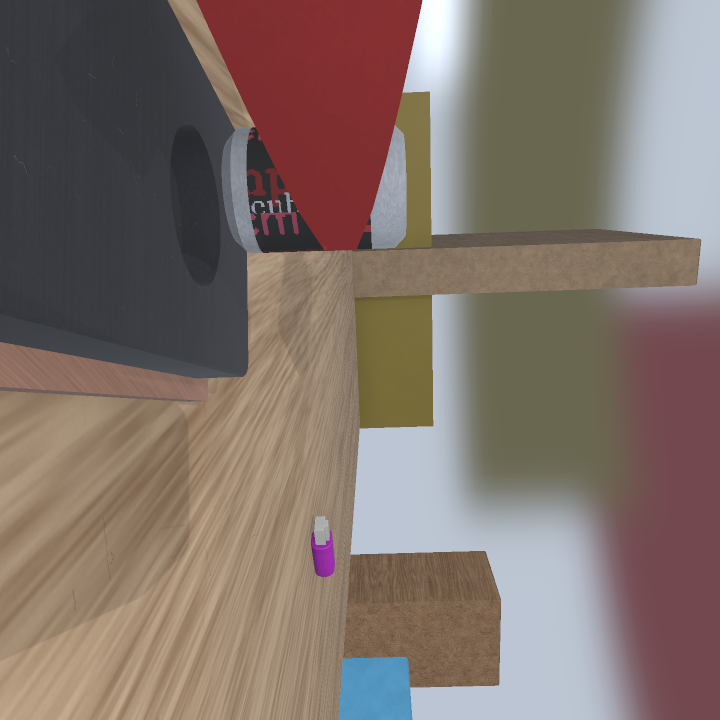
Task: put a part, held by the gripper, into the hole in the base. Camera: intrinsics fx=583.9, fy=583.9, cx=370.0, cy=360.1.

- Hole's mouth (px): (198,207)
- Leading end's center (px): (235,192)
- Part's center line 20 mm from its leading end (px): (342,188)
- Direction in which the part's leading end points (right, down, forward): [-1.00, 0.03, 0.02]
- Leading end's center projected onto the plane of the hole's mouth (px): (196,194)
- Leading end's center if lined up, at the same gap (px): (237,206)

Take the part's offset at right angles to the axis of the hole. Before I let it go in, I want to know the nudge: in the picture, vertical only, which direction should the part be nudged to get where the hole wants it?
Down

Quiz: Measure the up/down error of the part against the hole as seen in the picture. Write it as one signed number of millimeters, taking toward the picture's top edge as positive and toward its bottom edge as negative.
+2.5 mm

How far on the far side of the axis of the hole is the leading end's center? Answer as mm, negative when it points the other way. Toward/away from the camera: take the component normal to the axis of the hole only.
-0.7

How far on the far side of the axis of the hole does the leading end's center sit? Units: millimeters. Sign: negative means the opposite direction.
-0.7
